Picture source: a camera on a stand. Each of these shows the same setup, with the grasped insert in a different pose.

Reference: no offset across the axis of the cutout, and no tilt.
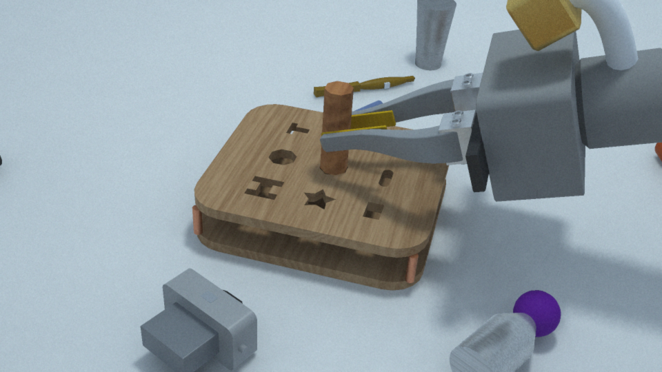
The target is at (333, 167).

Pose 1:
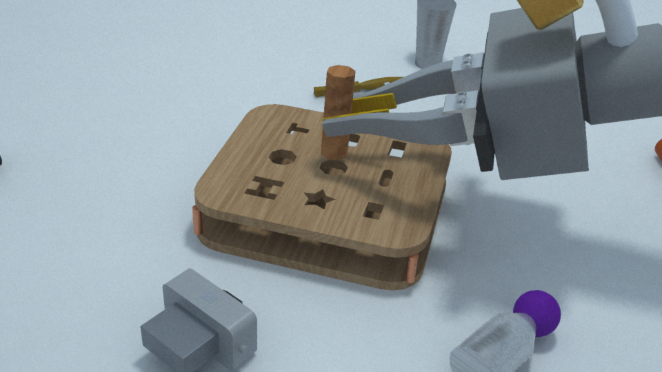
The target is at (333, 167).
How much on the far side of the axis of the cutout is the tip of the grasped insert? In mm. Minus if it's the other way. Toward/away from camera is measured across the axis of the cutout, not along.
5
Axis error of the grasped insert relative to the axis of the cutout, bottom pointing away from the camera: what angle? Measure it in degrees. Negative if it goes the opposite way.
-2

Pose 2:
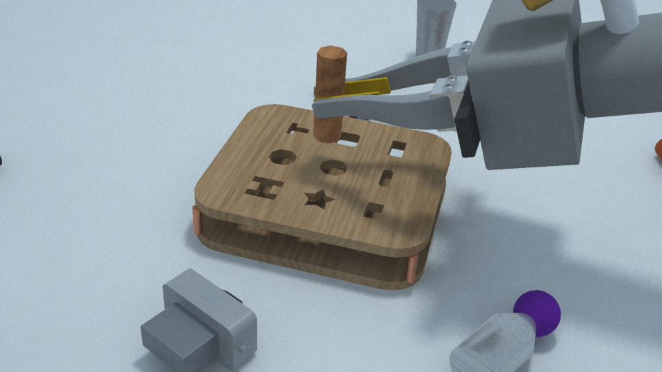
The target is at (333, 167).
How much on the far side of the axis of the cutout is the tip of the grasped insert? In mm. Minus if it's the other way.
2
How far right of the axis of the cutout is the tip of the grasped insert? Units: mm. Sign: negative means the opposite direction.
-5
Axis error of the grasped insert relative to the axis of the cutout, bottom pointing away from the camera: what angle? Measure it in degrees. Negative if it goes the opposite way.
0

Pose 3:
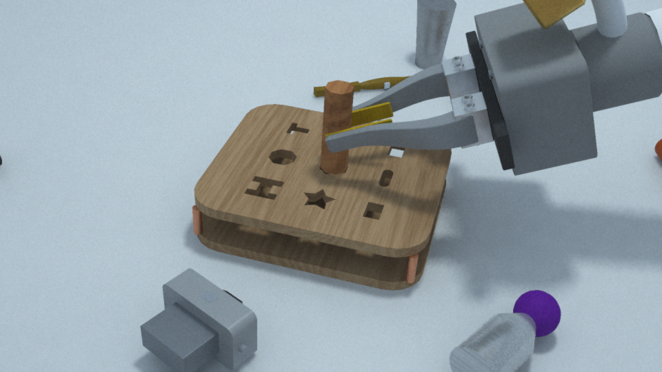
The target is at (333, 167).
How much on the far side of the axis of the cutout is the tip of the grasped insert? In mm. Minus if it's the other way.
0
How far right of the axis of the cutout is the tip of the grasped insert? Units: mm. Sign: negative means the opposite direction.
0
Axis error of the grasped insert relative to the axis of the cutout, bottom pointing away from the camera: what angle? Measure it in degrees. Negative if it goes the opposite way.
-1

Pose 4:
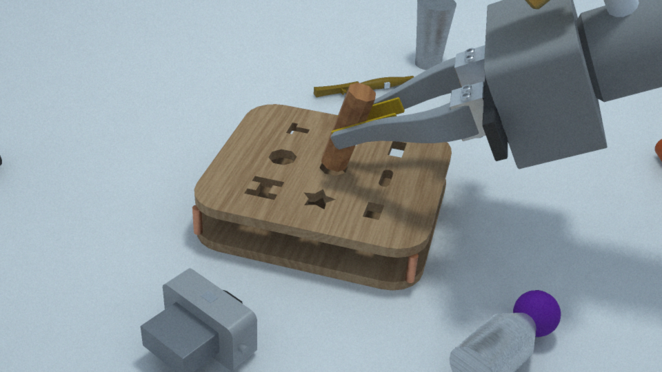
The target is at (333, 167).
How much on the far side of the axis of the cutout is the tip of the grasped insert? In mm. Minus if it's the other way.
0
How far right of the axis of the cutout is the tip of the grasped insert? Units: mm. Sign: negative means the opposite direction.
0
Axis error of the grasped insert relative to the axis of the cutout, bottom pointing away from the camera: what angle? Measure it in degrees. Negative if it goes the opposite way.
6

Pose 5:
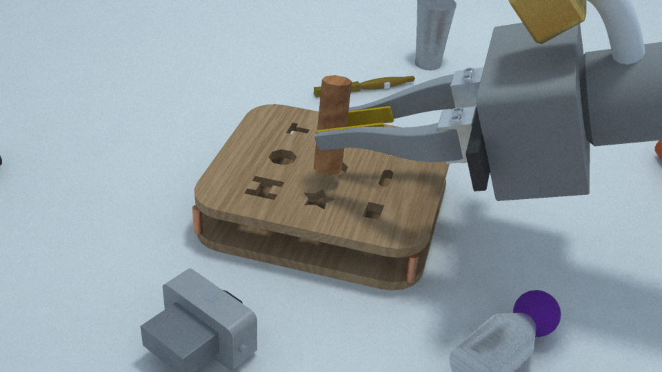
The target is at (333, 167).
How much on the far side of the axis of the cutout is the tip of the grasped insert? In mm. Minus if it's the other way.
-15
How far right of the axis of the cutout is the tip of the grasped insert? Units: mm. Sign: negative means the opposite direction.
-3
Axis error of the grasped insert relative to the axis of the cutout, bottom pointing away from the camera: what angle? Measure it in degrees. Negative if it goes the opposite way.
-9

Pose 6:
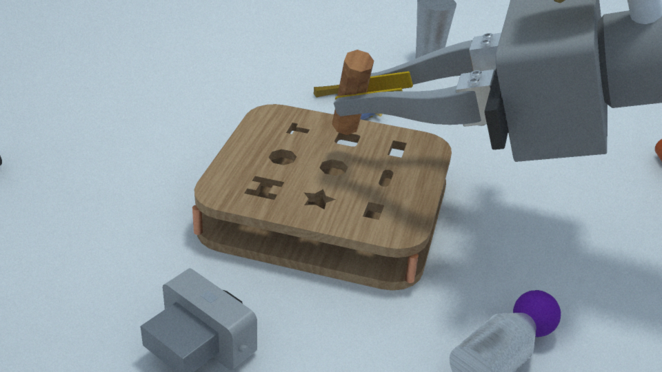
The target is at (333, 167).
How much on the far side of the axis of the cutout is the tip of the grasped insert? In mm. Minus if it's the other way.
12
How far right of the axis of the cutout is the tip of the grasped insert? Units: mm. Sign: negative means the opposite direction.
5
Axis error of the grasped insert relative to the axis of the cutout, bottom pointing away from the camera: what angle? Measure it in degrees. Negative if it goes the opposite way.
18

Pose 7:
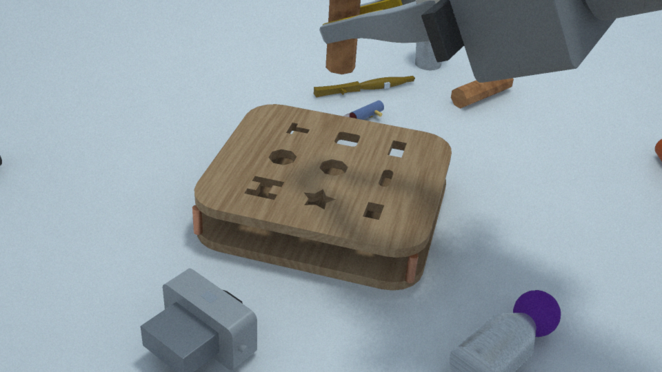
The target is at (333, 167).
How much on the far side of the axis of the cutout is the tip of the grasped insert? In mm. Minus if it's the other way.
4
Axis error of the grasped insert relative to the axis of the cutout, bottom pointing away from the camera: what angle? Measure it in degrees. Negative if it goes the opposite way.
0
